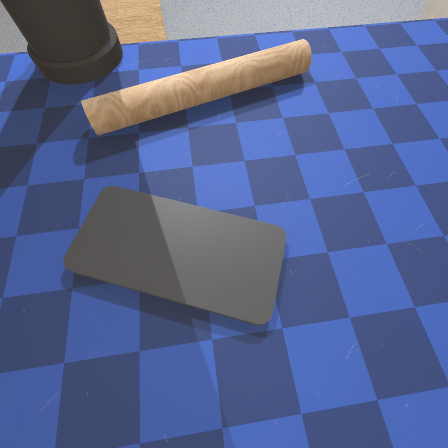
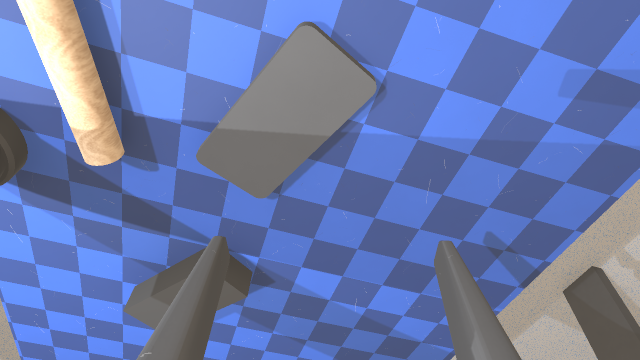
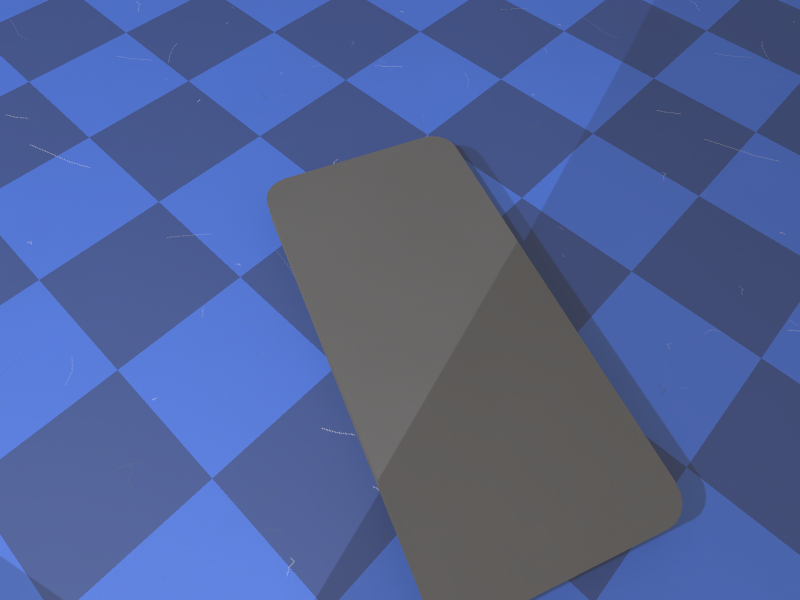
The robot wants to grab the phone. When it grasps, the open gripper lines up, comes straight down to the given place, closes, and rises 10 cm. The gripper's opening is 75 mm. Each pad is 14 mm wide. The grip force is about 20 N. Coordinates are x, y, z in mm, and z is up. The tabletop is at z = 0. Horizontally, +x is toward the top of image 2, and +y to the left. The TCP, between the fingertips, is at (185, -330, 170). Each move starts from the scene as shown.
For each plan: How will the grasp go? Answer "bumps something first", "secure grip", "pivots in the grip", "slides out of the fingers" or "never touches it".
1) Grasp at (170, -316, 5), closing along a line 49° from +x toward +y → secure grip
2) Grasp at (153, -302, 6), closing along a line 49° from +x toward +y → secure grip
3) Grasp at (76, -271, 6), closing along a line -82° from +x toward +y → slides out of the fingers
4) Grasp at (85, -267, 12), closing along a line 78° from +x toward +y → never touches it
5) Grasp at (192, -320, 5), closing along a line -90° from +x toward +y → slides out of the fingers
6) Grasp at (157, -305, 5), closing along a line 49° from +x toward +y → secure grip
